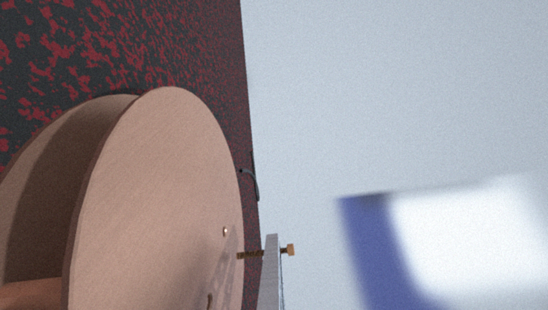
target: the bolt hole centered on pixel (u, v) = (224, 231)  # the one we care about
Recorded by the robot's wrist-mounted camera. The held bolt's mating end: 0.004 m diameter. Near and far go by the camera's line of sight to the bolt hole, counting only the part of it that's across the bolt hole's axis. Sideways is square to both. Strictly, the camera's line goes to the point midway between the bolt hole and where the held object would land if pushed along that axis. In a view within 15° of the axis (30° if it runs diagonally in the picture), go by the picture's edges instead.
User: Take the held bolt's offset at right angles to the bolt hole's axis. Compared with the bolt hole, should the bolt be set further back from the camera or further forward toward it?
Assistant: Further forward
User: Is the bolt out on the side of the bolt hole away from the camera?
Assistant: Yes
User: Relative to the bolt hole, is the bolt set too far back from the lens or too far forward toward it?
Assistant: Too far back from the lens, 10.9 mm.
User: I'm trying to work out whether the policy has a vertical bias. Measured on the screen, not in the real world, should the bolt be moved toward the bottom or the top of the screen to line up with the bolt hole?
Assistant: Top
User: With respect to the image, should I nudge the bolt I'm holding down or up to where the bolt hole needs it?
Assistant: up
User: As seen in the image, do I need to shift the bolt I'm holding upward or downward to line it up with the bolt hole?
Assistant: upward
